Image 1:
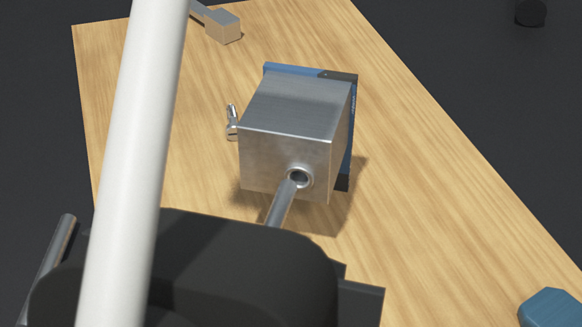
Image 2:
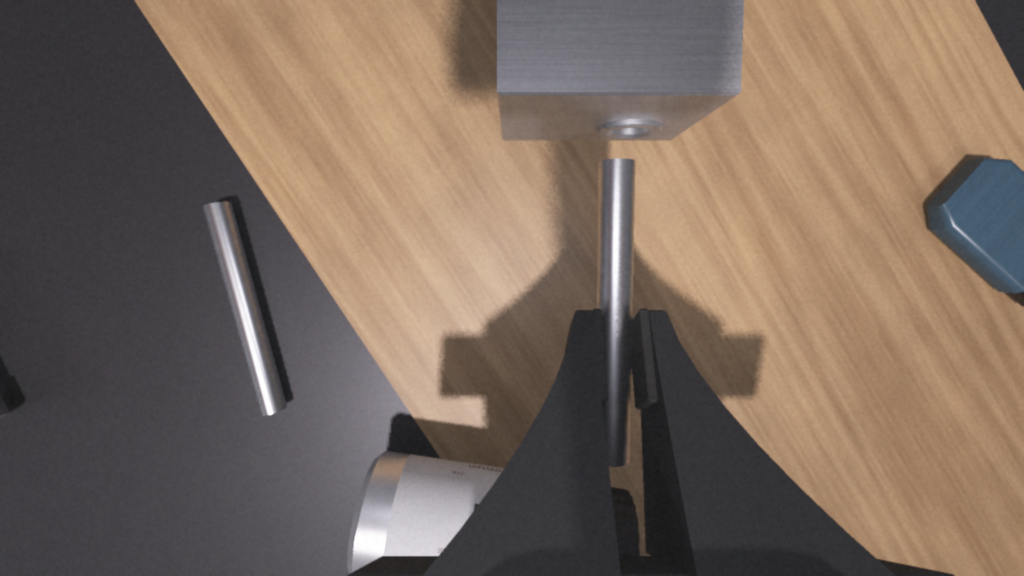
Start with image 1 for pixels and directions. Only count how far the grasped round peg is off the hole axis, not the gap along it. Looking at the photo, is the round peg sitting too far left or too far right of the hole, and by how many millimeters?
Too far left, 3 mm
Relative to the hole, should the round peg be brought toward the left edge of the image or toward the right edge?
It should be brought toward the right edge.
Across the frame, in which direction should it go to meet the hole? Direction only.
right
